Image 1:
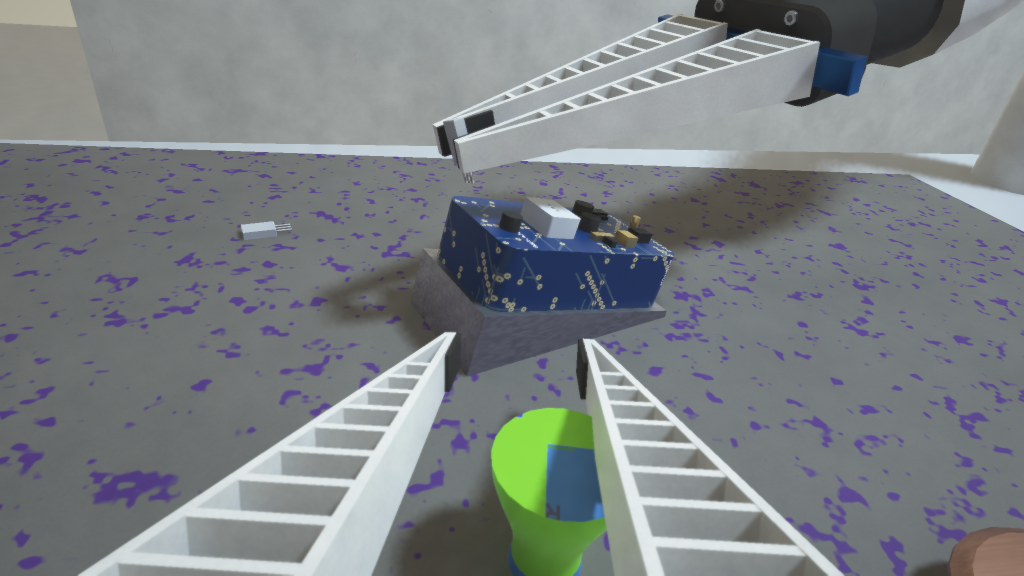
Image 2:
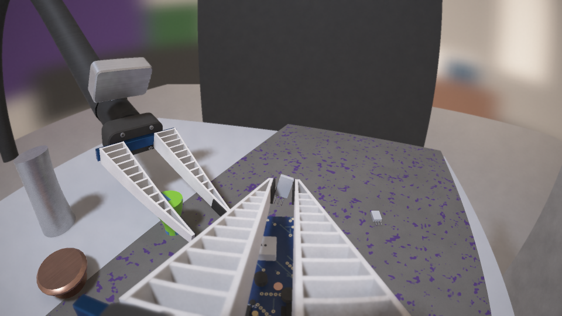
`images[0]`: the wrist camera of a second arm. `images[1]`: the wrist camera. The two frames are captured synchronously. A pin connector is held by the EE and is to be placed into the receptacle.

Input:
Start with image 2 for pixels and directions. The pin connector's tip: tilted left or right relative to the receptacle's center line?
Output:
Left

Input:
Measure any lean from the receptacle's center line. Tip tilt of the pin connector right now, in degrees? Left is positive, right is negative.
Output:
+20°

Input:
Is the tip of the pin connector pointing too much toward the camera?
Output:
Yes

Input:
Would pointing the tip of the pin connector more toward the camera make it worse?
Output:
Yes

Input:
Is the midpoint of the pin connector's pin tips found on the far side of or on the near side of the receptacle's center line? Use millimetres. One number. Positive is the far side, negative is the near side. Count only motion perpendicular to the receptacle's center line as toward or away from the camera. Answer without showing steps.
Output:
+29.3

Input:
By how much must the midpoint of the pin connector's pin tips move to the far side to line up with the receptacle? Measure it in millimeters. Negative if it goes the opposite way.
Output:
-29.3

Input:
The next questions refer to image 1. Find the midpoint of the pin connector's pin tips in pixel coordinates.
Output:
(469, 182)

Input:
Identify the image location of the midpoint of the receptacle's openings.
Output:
(552, 207)

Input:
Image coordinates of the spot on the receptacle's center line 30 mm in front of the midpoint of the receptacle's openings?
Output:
(581, 123)

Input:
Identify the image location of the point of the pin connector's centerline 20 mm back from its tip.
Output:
(453, 121)

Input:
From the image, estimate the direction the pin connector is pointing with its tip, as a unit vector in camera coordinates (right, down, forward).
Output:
[0.23, 0.91, 0.35]

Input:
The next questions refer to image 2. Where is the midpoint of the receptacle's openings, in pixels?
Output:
(261, 245)

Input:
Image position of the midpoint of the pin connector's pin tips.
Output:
(277, 204)

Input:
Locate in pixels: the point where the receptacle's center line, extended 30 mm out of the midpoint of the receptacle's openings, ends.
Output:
(258, 213)

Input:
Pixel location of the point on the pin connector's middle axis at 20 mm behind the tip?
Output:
(287, 177)

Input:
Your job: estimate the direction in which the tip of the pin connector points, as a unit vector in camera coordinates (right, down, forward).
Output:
[-0.33, 0.92, 0.24]

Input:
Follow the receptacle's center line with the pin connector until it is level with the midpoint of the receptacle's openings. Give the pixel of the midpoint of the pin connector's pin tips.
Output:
(277, 207)

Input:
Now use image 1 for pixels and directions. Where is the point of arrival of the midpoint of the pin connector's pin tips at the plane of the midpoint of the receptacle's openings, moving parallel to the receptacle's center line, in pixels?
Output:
(467, 190)
